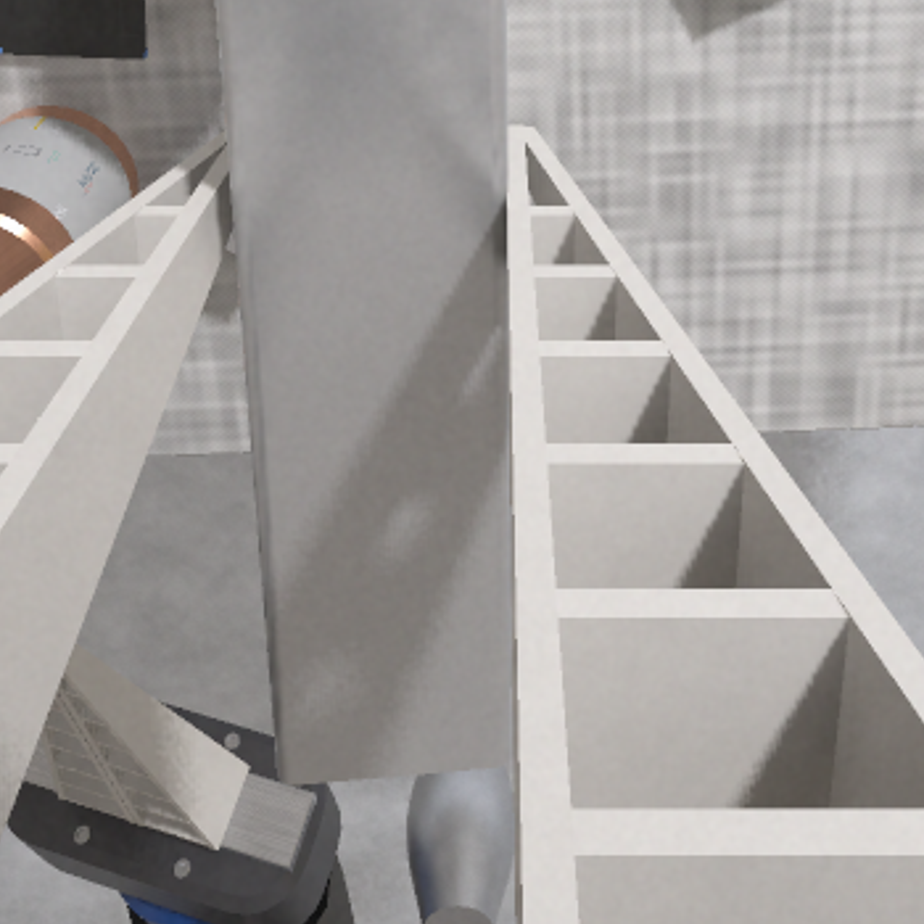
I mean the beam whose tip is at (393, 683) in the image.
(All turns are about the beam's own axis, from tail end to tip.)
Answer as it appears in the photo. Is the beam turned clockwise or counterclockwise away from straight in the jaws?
Counterclockwise
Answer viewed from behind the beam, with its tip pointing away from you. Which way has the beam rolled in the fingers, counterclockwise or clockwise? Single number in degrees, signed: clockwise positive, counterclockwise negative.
-5
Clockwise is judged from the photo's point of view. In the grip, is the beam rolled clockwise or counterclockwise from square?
Counterclockwise
